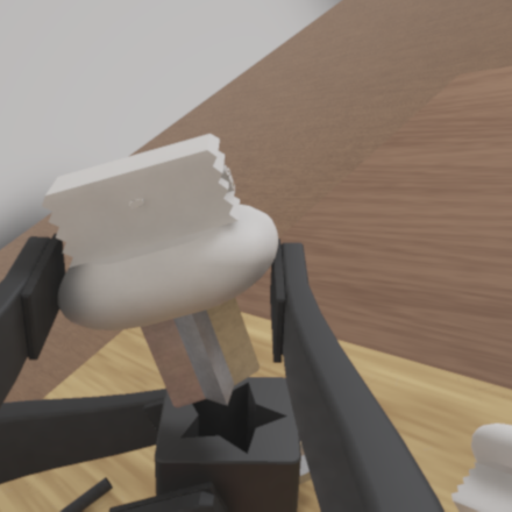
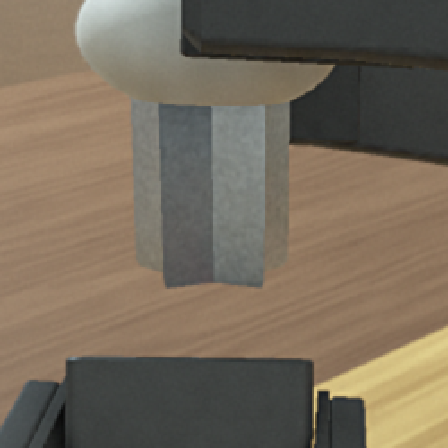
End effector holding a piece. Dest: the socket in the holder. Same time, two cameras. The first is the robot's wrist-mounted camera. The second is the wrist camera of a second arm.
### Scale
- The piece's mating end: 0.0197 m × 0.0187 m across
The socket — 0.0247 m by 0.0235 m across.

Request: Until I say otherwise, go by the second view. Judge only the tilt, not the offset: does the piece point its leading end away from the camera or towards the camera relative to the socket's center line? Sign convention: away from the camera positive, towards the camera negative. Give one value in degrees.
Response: 18.3
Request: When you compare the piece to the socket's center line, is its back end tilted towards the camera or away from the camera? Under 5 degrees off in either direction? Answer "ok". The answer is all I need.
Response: towards
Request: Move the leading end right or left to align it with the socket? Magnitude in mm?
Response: 2.5 mm left
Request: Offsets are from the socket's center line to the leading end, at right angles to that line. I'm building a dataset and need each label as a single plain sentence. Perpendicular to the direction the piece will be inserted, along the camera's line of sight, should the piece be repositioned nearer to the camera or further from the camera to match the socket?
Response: It should be repositioned further from the camera.
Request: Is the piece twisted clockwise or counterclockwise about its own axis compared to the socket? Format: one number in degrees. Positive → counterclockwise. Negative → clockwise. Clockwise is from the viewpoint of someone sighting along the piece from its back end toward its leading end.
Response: 0.7
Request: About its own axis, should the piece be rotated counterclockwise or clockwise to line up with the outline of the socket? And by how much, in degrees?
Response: 0.7 degrees clockwise
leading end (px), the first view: (214, 382)
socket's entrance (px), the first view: (230, 415)
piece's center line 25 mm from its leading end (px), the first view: (176, 283)
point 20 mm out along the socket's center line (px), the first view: (231, 340)
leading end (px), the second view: (213, 271)
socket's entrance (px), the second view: (192, 357)
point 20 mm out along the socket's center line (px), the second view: (194, 204)
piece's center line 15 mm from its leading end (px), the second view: (211, 154)
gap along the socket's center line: 11.1 mm
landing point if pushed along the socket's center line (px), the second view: (212, 357)
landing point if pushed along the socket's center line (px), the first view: (214, 422)
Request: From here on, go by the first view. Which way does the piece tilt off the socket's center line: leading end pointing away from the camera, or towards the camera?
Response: towards
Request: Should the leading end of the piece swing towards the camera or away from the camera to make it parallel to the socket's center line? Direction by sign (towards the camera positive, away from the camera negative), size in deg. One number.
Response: -2.0
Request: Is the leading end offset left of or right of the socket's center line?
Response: left
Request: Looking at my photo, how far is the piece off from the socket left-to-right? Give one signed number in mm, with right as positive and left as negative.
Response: -3.5 mm
